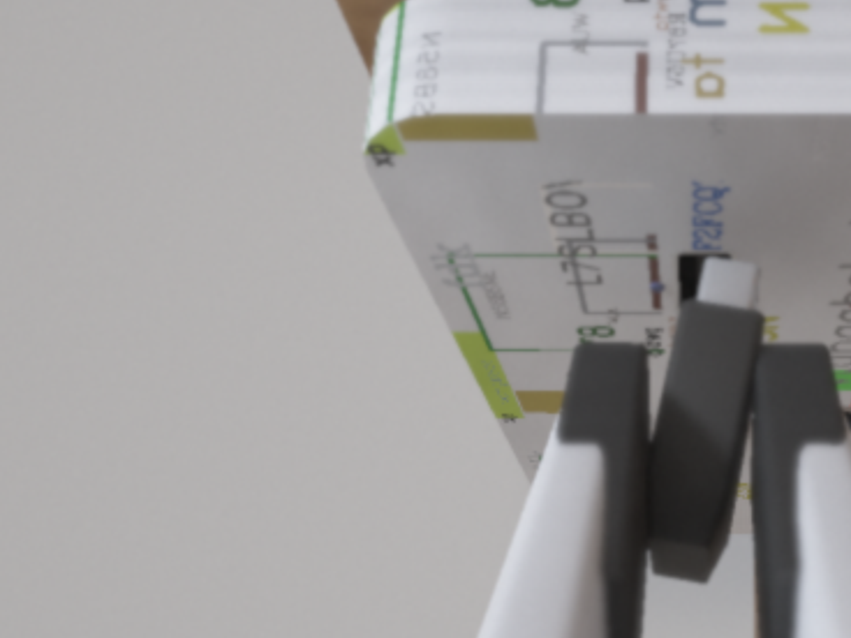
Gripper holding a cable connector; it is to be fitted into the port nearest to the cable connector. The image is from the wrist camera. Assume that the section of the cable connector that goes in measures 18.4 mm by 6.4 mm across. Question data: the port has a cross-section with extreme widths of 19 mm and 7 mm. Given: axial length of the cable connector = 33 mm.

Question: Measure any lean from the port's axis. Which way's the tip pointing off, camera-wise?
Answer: Away from the camera.
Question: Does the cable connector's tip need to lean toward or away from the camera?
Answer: It needs to lean toward the camera.
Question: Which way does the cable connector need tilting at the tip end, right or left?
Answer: Left
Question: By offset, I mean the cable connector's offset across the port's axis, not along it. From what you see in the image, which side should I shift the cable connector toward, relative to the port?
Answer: The left
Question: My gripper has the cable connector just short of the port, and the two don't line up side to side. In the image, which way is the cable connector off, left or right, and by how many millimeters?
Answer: Right, 3.4 mm
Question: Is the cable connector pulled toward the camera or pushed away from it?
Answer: pulled
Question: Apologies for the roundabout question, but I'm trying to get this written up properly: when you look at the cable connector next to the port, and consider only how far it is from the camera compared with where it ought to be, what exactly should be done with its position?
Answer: Move it farther from the camera
